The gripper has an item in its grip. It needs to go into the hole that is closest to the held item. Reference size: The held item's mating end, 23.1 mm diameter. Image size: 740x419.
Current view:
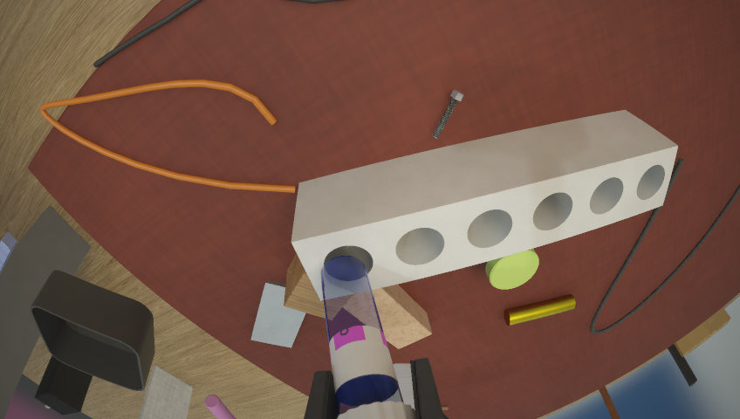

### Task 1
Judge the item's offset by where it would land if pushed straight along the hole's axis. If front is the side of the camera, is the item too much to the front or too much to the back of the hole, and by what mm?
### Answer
Too much to the back, 4 mm.

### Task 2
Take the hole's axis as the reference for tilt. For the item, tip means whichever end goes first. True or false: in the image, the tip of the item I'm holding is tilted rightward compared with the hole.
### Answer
False

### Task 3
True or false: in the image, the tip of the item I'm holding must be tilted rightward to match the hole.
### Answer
True

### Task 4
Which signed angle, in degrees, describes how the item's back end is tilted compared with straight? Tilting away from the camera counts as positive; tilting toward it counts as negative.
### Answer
-5°

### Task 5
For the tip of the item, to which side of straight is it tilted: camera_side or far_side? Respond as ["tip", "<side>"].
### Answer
["tip", "far_side"]

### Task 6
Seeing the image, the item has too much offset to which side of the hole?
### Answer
The left

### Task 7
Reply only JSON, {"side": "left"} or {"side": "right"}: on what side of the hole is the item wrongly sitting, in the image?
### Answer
{"side": "left"}
